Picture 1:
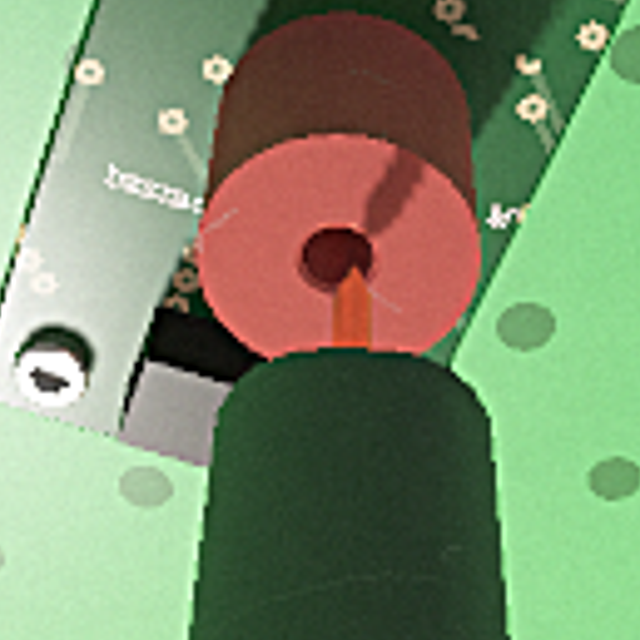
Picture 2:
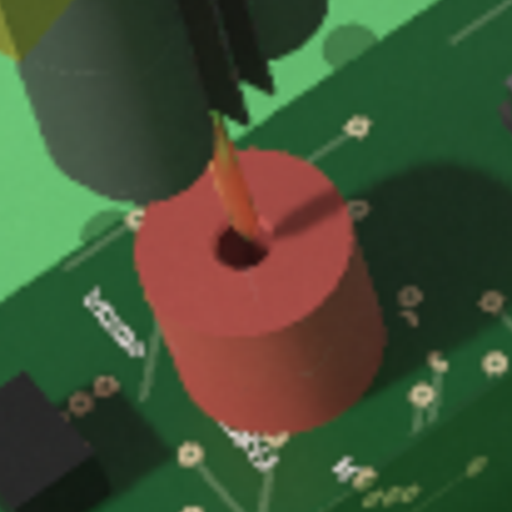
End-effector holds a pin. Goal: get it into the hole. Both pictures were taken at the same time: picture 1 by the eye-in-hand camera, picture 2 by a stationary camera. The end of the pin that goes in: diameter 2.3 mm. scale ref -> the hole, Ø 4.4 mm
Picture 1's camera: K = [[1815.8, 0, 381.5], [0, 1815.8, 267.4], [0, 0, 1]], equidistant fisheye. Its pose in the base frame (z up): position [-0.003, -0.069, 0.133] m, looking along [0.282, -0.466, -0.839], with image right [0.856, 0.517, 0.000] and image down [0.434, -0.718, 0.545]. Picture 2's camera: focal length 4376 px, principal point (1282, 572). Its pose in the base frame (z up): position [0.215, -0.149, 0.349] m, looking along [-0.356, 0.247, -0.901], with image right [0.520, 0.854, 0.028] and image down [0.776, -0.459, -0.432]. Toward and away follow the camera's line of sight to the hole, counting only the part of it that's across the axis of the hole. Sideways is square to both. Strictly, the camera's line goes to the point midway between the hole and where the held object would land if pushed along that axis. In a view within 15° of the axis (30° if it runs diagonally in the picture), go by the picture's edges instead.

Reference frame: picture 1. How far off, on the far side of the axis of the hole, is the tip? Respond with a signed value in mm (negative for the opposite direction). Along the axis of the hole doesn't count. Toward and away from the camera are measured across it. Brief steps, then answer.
Picture 1: tip at (353, 268), hole at (338, 259)
Picture 2: tip at (251, 240), hole at (243, 242)
Let g be the gap along the axis, d the offset away from picture 1's camera, and s the offset to the right in picture 1
s ≈ 1.0 mm
In picture 1 it looks 0.5 mm out along the axis: 0.54 g + 0.84 d - 0.01 s = 0.5
In picture 2 it looks -0.1 mm out along the axis: 0.53 g - 0.52 d - 0.68 s = -0.1
Solving: g = 1.0 mm, d = -0.1 mm
Answer: -0.1
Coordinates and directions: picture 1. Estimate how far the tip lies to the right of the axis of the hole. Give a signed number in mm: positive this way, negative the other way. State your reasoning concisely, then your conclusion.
Tip at (353, 268), hole at (338, 259)
Gap along the axis ≈ 1.0 mm
Pushed straight in, it lands at (353, 259)
Its miss has a component of 15.7 px right
Scale that way ≈ 16.49 px/mm
Offset = 15.7 / 16.49 = 1.0 mm
Answer: 1.0
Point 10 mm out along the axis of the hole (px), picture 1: (334, 356)
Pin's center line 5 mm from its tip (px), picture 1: (352, 314)
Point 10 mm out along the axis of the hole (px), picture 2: (220, 178)
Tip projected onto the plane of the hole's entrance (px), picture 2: (254, 246)
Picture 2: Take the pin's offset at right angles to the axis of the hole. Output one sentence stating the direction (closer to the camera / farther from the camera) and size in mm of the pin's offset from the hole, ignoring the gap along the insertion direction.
The pin is 0.7 mm closer to the camera.
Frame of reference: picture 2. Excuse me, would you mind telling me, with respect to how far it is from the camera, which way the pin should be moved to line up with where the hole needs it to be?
Farther from the camera
